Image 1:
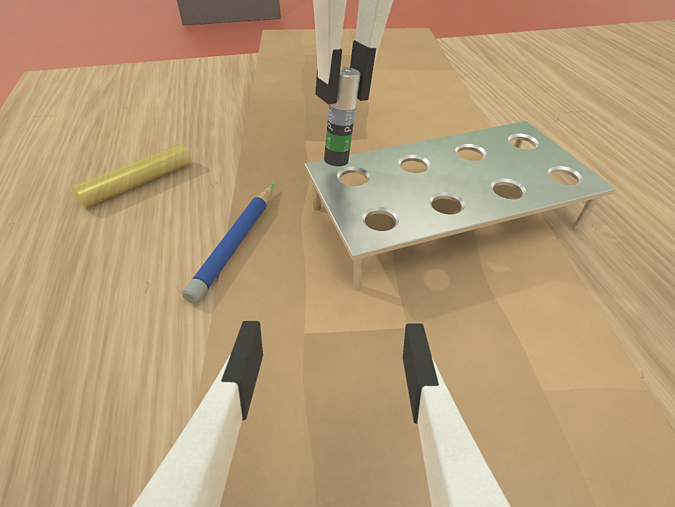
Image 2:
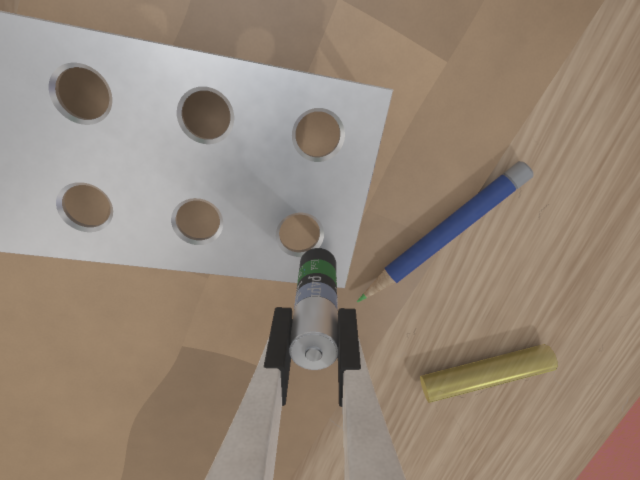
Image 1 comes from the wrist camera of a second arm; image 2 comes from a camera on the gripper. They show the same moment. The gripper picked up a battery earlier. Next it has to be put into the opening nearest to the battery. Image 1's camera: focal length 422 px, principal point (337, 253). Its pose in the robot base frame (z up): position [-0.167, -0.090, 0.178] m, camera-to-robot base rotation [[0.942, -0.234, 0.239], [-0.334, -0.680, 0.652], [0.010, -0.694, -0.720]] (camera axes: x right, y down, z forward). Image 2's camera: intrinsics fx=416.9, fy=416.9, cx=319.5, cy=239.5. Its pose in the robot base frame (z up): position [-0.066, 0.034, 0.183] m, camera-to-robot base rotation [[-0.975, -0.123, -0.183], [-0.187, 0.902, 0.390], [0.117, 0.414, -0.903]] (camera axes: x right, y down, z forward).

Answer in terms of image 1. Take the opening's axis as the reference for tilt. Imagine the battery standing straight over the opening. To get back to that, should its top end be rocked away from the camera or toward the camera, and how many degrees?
Toward the camera, 6 degrees.
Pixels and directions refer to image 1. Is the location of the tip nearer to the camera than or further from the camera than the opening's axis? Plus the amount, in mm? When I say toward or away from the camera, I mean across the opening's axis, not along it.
4.5 mm further
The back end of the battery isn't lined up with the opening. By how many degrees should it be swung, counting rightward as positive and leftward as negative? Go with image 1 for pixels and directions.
-5°
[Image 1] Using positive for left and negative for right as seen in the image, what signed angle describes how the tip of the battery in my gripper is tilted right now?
5°
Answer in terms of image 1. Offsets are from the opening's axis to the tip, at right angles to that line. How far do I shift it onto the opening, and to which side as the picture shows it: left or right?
10.3 mm to the right
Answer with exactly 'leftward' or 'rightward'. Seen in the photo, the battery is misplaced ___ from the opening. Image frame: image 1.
leftward
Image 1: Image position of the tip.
(336, 160)
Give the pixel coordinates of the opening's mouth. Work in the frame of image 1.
(353, 176)
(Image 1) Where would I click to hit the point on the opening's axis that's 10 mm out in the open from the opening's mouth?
(354, 161)
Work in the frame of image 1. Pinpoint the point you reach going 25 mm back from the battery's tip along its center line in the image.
(340, 119)
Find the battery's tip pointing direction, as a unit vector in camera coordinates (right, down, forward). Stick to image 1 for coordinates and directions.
[-0.11, 0.76, 0.64]
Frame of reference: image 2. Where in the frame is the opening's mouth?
(300, 235)
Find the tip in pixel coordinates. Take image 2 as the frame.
(318, 263)
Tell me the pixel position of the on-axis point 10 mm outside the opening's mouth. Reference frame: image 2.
(302, 246)
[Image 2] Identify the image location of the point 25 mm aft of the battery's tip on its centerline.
(316, 300)
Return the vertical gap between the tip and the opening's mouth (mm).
7.2
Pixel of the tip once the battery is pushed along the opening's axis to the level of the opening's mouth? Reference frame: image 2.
(316, 255)
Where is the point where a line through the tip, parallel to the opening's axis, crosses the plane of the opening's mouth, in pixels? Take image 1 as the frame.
(336, 171)
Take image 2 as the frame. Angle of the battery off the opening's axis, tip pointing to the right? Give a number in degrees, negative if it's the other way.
+8
